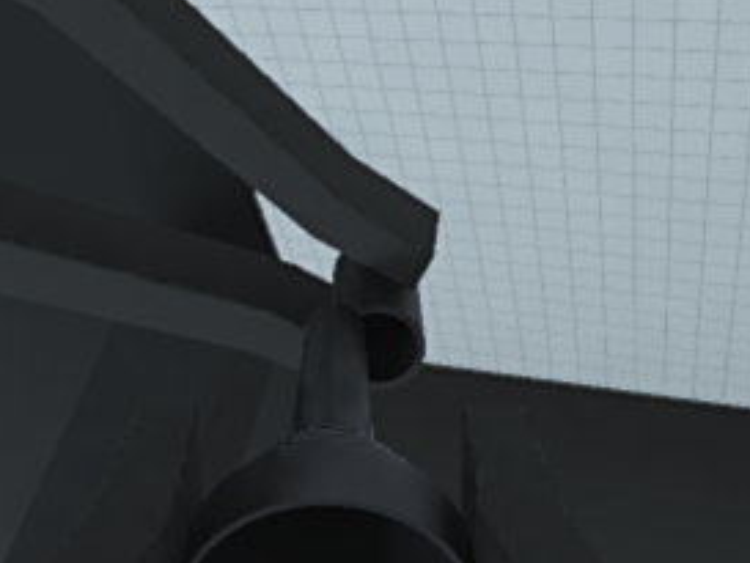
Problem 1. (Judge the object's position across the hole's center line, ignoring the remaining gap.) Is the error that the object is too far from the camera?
No
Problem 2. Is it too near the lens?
Yes
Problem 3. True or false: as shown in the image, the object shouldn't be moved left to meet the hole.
True
